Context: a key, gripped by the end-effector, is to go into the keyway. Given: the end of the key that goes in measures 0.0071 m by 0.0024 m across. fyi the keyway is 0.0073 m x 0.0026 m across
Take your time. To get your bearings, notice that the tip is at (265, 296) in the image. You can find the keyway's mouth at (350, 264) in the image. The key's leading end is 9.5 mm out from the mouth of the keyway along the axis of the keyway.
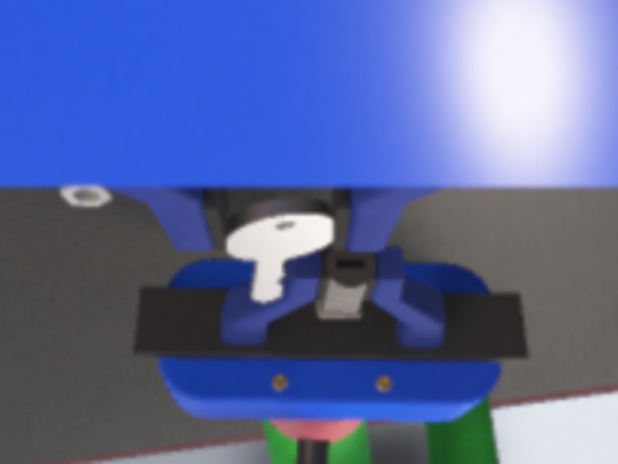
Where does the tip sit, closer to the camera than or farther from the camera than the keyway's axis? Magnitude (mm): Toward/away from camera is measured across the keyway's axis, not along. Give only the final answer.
closer, 15.4 mm
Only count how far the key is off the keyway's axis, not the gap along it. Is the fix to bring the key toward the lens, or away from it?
Away from the lens, 15.4 mm.
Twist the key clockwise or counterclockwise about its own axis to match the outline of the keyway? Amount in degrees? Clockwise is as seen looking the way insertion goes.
Hard to tell from this view: probably between 19.0 deg clockwise and 9.0 deg counterclockwise. A closer look or another angle would help.
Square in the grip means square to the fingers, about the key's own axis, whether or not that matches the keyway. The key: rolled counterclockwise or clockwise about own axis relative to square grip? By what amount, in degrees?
Can't tell exactly from this view: somewhere between 6.0 deg clockwise and 22.0 deg counterclockwise. I'd look again from closer, or from another side.
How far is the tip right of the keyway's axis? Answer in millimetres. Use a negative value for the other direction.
-19.6
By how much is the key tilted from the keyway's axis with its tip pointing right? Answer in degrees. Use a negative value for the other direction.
-4.3
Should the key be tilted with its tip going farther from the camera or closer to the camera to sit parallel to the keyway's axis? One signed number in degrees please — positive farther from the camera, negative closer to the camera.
-0.8
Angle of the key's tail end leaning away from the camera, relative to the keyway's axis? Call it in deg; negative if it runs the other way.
-0.8
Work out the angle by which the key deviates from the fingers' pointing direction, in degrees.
7.0 deg
